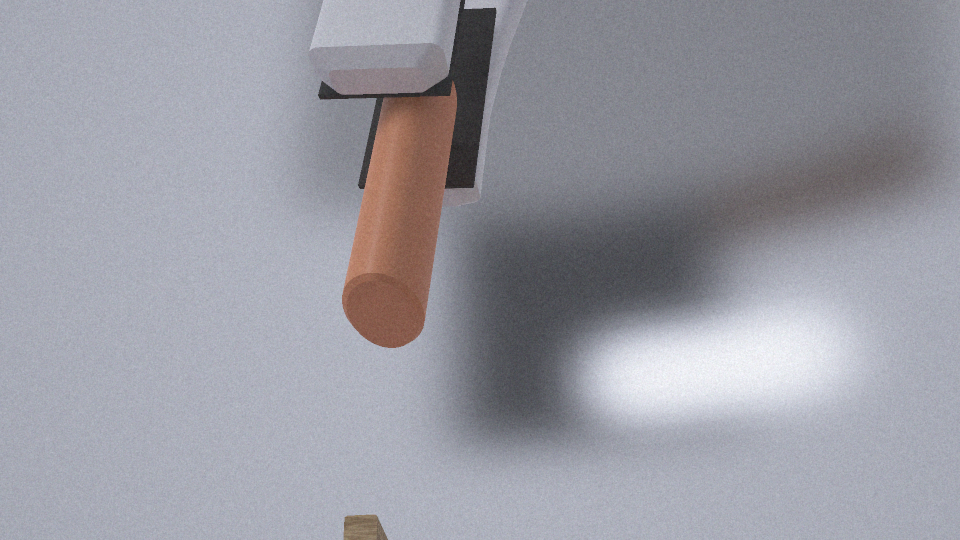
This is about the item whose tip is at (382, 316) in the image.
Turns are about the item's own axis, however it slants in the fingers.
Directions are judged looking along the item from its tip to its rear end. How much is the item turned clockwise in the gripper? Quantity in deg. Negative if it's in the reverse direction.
9.3

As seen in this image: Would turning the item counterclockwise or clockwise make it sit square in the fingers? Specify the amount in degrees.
9.3° counterclockwise
